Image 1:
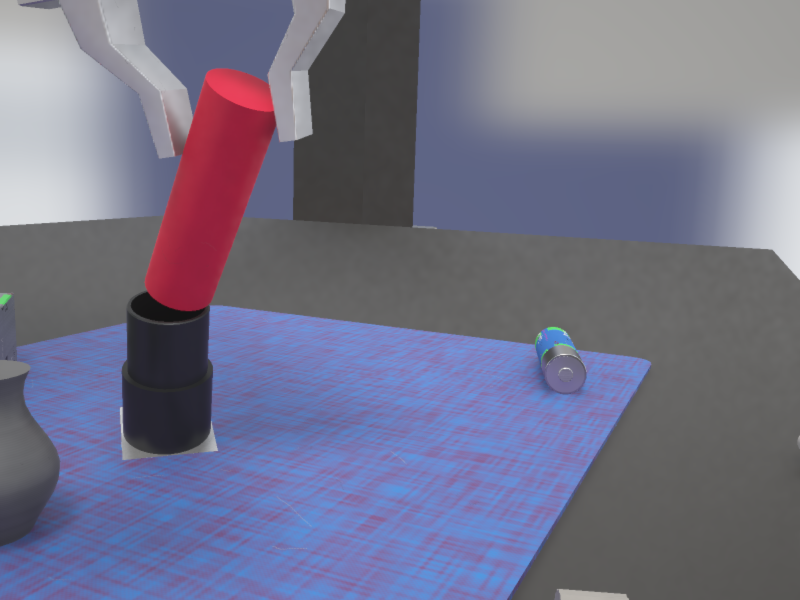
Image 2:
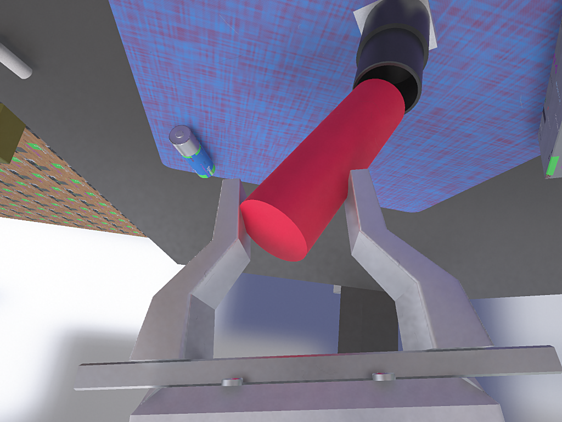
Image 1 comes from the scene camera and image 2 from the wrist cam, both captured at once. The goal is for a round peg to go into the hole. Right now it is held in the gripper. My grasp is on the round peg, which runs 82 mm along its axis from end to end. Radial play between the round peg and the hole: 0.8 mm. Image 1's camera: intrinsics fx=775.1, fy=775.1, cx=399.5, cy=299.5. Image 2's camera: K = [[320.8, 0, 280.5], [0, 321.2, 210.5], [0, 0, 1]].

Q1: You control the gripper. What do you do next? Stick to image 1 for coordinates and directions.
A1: Tilt the round peg's back end 13° to the left and 14° away from the viewer, pivoting on its tip. Move the round peg 4 mm to the left and 2 mm toward the viewer. Then push it straight in.

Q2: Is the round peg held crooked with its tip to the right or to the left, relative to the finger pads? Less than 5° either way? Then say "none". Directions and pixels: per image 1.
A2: Left

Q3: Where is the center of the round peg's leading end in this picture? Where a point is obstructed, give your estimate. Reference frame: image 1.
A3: (179, 287)

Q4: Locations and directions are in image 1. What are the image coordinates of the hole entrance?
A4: (168, 304)

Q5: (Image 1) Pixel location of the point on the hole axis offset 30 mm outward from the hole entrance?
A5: (169, 228)

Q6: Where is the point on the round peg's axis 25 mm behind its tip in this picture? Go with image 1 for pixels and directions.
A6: (197, 234)

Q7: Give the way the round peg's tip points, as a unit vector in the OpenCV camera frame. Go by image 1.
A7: [-0.40, 0.74, 0.54]

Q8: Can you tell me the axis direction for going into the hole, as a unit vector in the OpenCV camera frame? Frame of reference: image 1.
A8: [-0.14, 0.89, 0.43]

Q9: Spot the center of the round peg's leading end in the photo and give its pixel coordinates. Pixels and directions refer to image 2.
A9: (376, 107)

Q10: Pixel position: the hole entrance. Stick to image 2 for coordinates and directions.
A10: (385, 93)

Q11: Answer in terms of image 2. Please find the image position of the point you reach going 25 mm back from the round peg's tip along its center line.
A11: (351, 136)

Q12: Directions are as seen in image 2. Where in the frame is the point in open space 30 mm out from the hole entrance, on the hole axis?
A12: (378, 140)

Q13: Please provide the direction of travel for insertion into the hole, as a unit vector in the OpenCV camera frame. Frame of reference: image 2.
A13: [0.27, -0.81, 0.53]

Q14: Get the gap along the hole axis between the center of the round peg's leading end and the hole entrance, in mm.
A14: 6

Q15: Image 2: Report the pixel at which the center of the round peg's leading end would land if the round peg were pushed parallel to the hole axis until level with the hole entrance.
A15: (377, 98)

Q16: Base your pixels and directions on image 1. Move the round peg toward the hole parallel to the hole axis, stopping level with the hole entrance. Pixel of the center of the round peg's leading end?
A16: (179, 302)
